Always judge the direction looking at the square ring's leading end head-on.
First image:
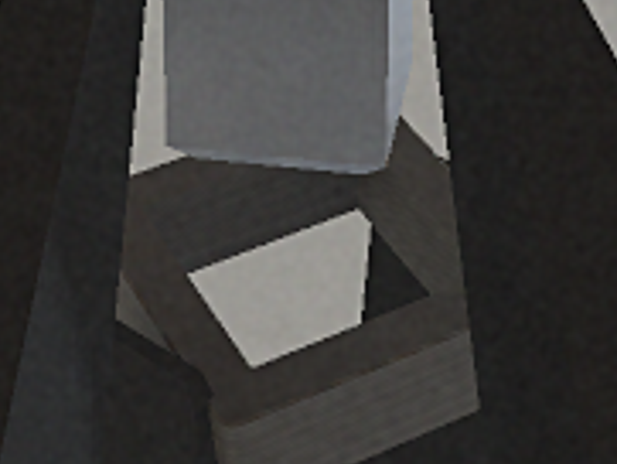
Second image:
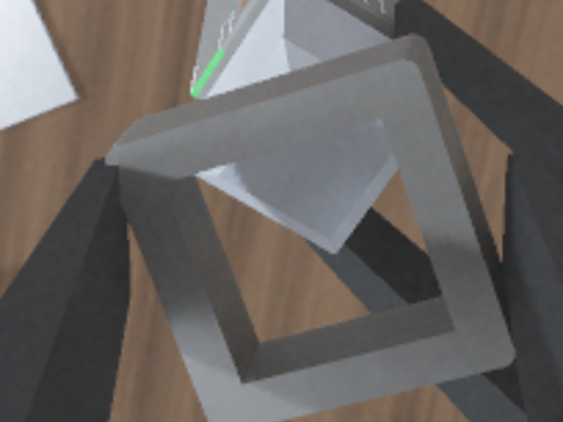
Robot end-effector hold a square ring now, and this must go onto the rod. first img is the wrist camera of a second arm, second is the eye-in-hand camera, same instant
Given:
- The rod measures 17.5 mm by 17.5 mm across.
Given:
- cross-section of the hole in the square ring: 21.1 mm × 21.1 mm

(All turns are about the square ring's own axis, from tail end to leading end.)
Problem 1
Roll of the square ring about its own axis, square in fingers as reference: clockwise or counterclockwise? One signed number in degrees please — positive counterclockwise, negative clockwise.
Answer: -19
